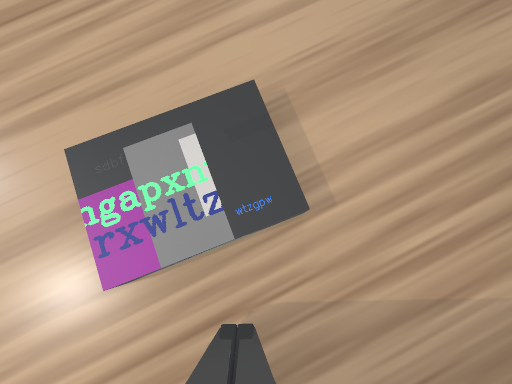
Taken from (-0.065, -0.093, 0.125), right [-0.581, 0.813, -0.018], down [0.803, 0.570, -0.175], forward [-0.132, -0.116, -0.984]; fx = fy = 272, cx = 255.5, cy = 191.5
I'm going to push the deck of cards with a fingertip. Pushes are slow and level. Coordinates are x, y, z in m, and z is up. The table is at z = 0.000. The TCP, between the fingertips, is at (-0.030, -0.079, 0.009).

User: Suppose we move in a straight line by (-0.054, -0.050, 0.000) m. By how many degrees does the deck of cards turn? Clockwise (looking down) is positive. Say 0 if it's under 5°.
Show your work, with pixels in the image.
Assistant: The push goes from (238, 334) to (219, 157).
In the image, it goes mostly up.
The center of mass is at (189, 182).
The push's line passes right of the center of mass.
Pushing up, right of the center of mass, turns it counterclockwise.
Answer: -30

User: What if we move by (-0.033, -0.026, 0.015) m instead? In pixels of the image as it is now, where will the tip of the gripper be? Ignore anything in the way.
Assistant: (229, 226)

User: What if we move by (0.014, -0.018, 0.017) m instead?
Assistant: (167, 353)
